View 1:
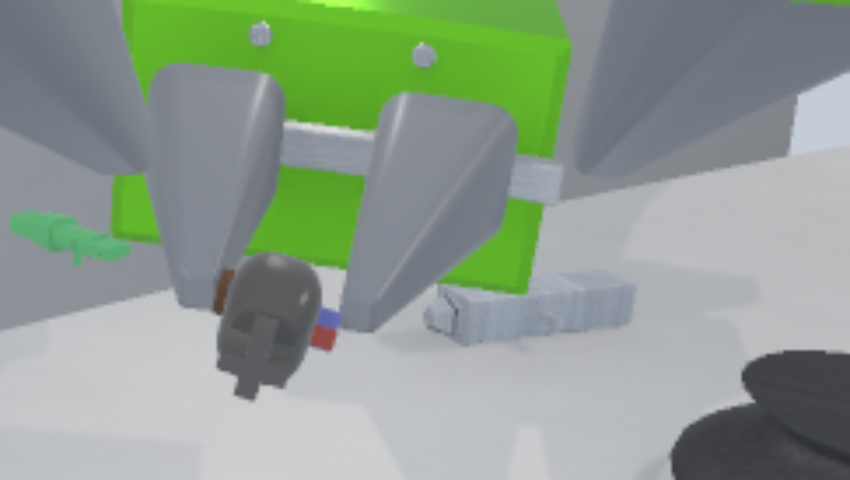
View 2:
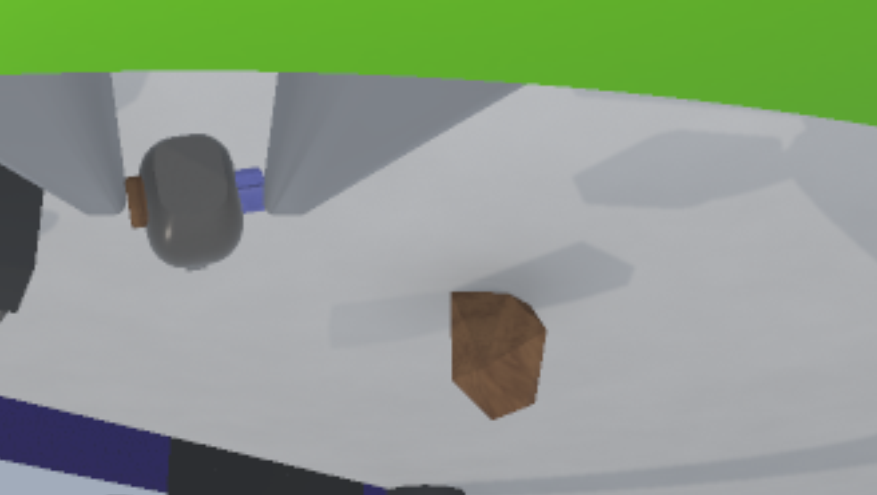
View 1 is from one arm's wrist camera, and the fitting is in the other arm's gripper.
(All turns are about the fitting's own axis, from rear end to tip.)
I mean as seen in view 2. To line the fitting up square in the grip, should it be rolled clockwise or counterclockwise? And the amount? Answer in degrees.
Clockwise, 9.6°
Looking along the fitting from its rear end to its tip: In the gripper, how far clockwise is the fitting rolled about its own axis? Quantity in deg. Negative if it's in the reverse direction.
-9.6
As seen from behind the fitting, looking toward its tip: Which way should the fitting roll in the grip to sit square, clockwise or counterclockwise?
Clockwise
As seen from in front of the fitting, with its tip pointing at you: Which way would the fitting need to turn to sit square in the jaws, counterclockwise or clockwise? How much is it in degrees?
Counterclockwise, 9.6°
